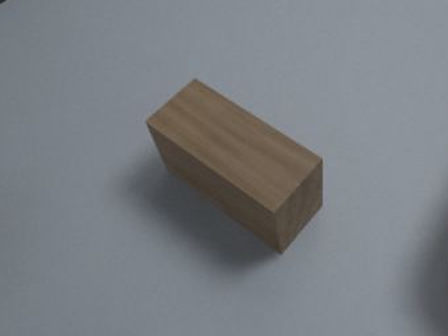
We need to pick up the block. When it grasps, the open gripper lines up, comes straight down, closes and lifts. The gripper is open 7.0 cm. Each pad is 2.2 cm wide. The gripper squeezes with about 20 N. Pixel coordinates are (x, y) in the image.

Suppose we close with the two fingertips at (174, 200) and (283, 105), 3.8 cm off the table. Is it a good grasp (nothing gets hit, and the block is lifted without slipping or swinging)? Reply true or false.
true
